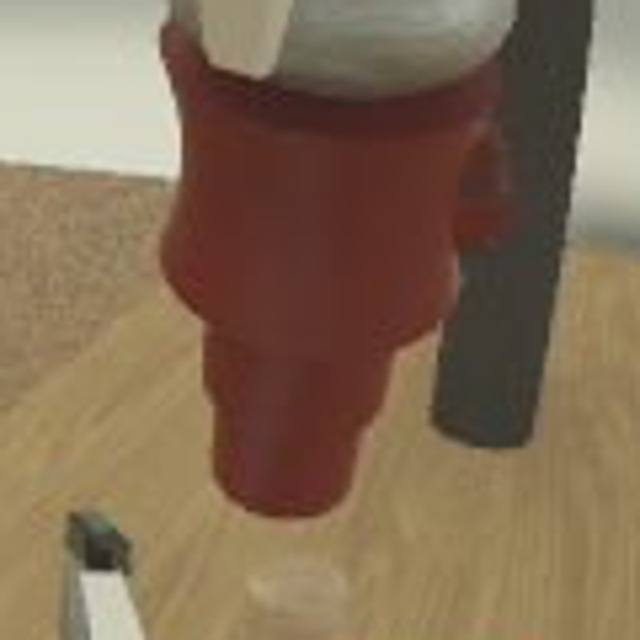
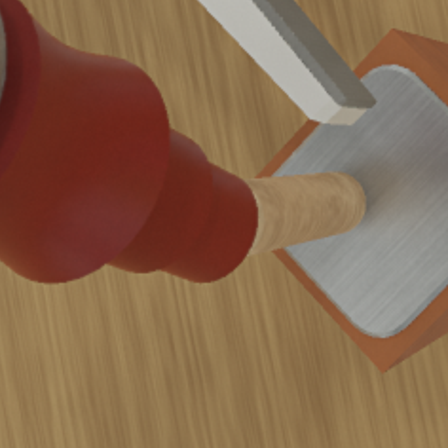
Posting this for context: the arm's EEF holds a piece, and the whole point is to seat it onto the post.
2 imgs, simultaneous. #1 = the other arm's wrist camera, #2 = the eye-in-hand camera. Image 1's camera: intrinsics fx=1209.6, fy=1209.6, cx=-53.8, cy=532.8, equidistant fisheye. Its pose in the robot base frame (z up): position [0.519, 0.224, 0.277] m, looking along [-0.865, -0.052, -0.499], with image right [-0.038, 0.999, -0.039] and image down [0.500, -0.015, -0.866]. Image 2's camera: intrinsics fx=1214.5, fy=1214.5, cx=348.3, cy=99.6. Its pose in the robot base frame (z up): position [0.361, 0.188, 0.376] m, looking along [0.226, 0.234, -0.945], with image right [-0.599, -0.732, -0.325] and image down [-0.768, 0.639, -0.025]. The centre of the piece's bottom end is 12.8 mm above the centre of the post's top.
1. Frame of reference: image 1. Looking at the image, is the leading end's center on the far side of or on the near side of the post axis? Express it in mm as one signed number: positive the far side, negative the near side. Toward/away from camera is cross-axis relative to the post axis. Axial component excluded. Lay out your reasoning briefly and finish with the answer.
Image 1: leading end at (282, 466), post at (301, 573)
Image 2: leading end at (211, 227), post at (223, 221)
Let g be the gap along the axis, d the offset away from image 1's camera, and s the offset to the right in image 1
s ≈ -3.6 mm
In image 1 it looks 11.7 mm out along the axis: 0.86 g + 0.52 d + 0.01 s = 11.7
In image 2 it looks 0.6 mm across the axis (down is positive): 0.97 d + 0.24 s = 0.6
Solving: g = 12.7 mm, d = 1.5 mm
=> 1.5

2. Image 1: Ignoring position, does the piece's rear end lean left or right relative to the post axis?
right

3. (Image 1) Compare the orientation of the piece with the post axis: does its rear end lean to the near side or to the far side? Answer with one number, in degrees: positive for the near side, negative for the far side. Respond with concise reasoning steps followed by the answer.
If it were straight, the piece would be seen about 64° from end-on
It's seen about 43° from end-on
Its rear end leans 64 - 43 = 21° to the near side, so its leading end points to the far side
=> 21
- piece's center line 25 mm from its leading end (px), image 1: (305, 297)
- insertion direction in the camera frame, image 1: [0.04, 0.87, 0.50]
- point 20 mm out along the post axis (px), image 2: (163, 230)
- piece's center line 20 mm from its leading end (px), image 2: (124, 189)
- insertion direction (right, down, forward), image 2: [0.32, 0.03, 0.95]
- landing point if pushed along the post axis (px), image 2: (247, 221)
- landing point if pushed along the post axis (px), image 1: (272, 562)
